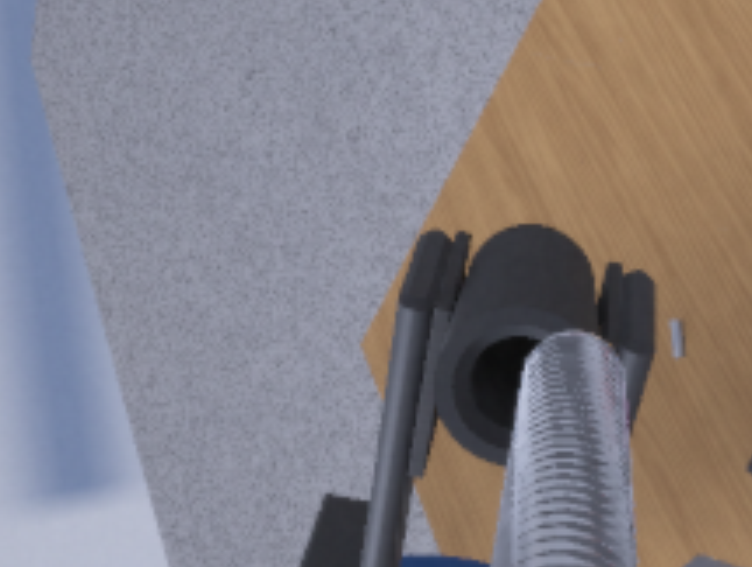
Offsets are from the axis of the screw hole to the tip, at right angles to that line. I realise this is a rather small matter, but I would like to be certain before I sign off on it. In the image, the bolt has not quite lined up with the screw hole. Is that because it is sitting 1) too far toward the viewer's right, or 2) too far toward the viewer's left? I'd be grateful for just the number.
1
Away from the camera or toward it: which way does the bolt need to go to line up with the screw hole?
away
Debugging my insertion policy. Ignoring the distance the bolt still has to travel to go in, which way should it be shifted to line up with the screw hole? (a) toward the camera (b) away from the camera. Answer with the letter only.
b
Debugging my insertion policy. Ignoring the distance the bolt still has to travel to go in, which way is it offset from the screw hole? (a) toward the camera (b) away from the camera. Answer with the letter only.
a
